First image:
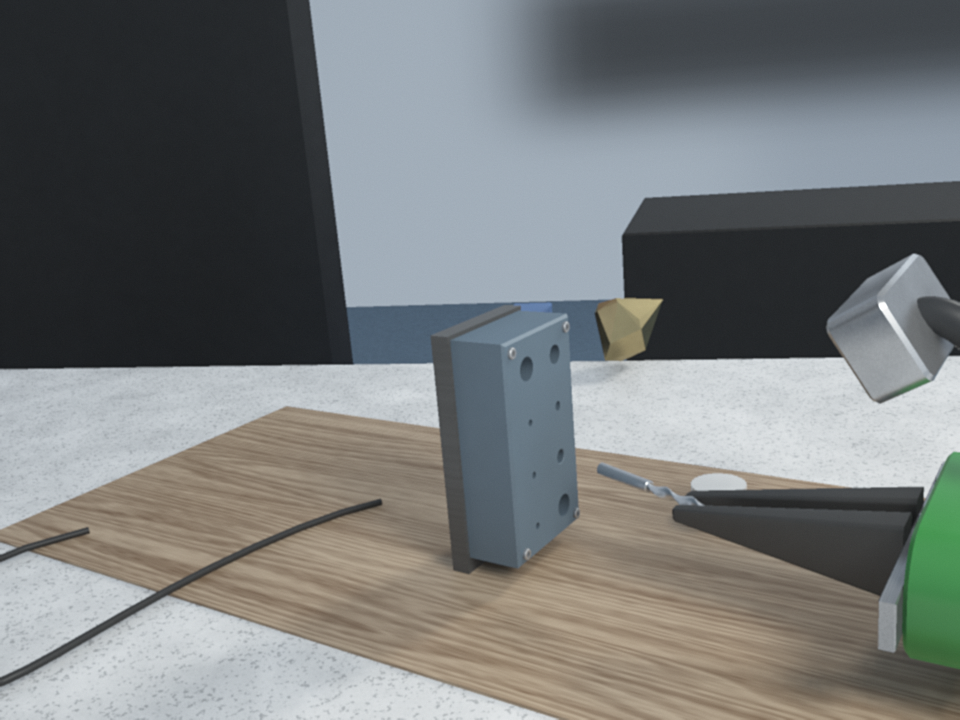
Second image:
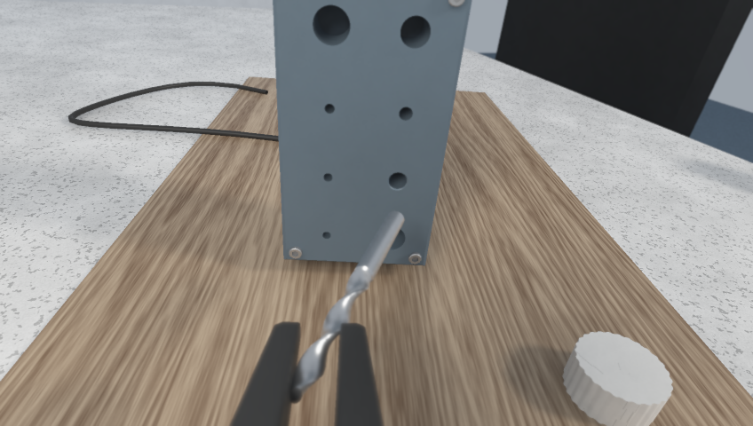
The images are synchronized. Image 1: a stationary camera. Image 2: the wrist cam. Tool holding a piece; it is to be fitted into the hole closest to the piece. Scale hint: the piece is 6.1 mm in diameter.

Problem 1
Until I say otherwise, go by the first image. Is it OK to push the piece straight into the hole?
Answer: No. Tilt the piece's tail end 9° up in the image and 18° away from the camera, pivoting on its leading end. Shift the piece 2.9 mm up in the image and 0.9 mm away from the camera. Then slide it straight in.
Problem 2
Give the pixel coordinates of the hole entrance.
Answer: [560, 456]
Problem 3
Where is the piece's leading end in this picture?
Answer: [600, 468]
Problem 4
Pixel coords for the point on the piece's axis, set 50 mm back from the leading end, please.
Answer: [676, 497]
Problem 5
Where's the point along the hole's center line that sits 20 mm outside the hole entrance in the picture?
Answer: [596, 461]
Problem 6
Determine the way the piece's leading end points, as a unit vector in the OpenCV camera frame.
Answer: [-0.60, -0.18, 0.78]
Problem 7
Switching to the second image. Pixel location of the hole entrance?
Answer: [397, 181]
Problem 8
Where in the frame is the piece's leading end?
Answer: [396, 217]
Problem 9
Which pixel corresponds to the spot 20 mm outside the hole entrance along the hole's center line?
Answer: [401, 207]
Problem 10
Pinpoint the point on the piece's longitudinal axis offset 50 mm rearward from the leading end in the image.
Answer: [340, 315]
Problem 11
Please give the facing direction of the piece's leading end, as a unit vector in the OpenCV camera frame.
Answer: [0.32, -0.49, 0.81]
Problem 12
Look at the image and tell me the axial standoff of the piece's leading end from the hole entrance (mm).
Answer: 23.2 mm
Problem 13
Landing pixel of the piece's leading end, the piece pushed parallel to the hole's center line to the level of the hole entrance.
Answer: [392, 186]
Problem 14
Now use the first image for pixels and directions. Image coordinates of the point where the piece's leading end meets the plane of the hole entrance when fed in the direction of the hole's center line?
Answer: [559, 461]
